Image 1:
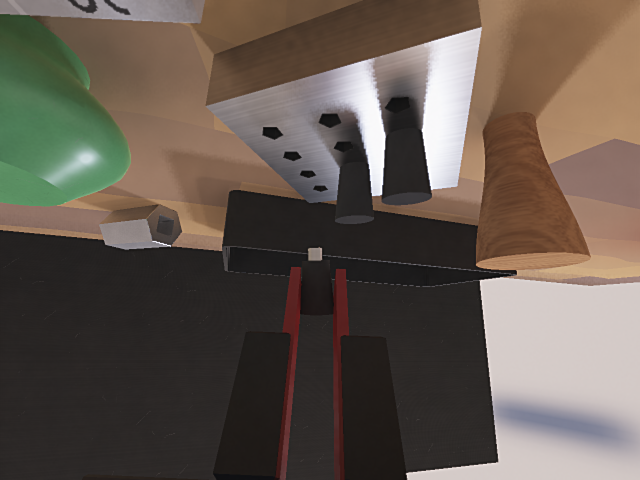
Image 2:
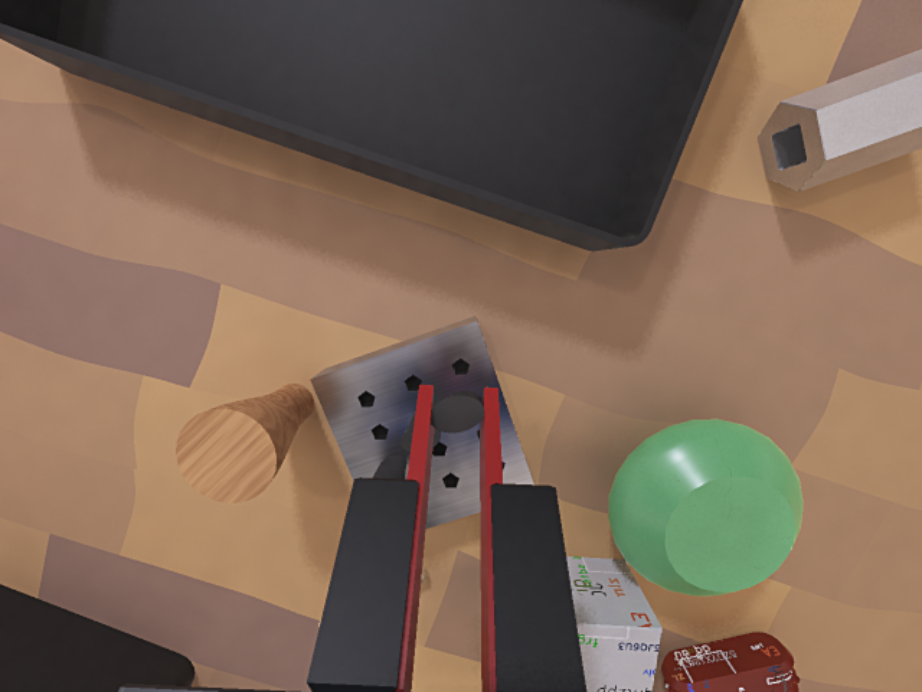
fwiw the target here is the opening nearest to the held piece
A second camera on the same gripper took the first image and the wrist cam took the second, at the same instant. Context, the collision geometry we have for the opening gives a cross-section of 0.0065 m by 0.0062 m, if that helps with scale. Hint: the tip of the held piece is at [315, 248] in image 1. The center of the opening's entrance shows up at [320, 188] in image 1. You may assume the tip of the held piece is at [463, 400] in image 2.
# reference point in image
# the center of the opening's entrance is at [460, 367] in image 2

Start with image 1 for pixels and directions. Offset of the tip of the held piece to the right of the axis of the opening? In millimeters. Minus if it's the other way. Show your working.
Tip at [315, 248], opening at [320, 188]
Gap along the axis ≈ 28.3 mm
Pushed straight in, it lands at [317, 184]
Its miss has a component of 2.6 px to the left
Scale that way ≈ 2.28 px/mm
Offset = 2.6 / 2.28 = 1.1 mm
Answer: -1.1
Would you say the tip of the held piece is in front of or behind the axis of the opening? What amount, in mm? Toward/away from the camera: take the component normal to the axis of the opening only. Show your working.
Image 1: tip at [315, 248], opening at [320, 188]
Image 2: tip at [463, 400], opening at [460, 367]
Let g be the gap along the axis, d the offset away from image 1's camera, and s the offset to the right in image 1
s ≈ -1.1 mm
In image 1 it looks 24.0 mm out along the axis: 0.91 g + 0.42 d = 24.0
In image 2 it looks 10.4 mm out along the axis: 0.23 g - 0.97 d - 0.02 s = 10.4
Solving: g = 28.2 mm, d = -4.0 mm
Answer: 4.0 mm in front
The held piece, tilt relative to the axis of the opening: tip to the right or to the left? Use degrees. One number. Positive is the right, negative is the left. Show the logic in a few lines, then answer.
Tip at [315, 248]
20 mm back along its center line: [316, 297]
If it were straight, that would be at [312, 298]
The difference has a component of 3.8 px to the right
At about 2.53 px/mm, that's 3.8 / 2.53 = 1.5 mm
Its back end leans asin(1.5 / 20) = 4° that way, so its tip points to the left
Answer: -4
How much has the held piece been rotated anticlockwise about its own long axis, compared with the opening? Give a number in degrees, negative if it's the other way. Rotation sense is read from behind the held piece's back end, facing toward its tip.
-7
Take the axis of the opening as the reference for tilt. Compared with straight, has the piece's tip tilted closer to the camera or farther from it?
Closer to the camera.
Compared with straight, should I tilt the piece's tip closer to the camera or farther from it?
Farther from the camera.
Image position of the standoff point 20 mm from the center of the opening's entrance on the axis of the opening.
[318, 231]
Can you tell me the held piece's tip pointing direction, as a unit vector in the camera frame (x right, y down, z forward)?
[-0.03, -1.00, 0.08]
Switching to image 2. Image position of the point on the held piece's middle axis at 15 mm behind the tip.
[459, 407]
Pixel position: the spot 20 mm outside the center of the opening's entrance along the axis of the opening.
[460, 381]
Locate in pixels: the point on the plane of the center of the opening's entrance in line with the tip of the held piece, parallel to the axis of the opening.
[463, 377]
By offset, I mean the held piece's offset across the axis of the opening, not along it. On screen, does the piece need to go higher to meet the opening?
Yes
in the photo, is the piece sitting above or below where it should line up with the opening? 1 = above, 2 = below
2
